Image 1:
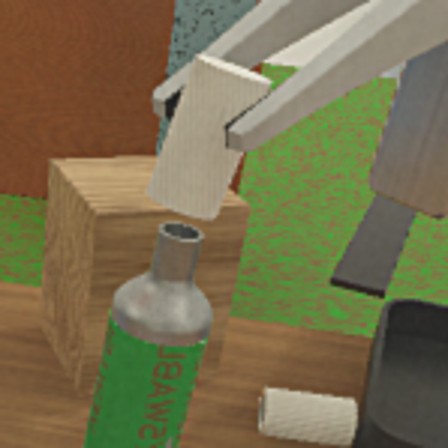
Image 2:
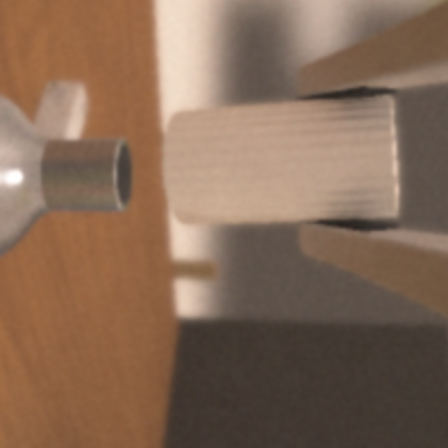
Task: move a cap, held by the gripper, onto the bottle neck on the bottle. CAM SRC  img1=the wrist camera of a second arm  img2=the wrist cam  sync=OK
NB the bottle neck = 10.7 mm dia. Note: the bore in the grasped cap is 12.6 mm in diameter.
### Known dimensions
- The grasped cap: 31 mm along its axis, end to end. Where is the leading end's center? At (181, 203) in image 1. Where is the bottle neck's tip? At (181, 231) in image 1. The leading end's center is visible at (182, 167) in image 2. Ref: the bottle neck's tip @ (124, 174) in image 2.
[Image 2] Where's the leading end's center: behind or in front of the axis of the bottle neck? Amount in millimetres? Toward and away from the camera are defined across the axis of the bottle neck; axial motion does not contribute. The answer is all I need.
behind, 3.4 mm
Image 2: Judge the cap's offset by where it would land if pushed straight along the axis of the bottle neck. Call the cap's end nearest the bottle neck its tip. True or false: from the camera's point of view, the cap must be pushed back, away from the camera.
False
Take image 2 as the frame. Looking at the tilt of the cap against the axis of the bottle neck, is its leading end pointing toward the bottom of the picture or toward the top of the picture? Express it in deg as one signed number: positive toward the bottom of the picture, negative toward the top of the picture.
3
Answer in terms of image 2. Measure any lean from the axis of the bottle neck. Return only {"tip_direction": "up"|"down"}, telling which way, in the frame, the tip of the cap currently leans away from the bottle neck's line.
{"tip_direction": "down"}
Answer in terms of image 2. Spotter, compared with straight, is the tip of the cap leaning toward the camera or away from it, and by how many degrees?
Away from the camera, 9°
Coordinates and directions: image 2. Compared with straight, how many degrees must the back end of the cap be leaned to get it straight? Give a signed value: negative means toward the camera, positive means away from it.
+9°
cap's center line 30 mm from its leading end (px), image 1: (232, 72)
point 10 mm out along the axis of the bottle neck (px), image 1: (190, 191)
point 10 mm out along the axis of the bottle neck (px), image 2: (193, 174)
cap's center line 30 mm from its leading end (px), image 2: (389, 156)
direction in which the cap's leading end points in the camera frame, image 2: [-0.97, 0.05, 0.22]
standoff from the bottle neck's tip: 7.9 mm
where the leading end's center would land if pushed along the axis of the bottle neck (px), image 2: (130, 168)
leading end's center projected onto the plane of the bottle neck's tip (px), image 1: (173, 234)
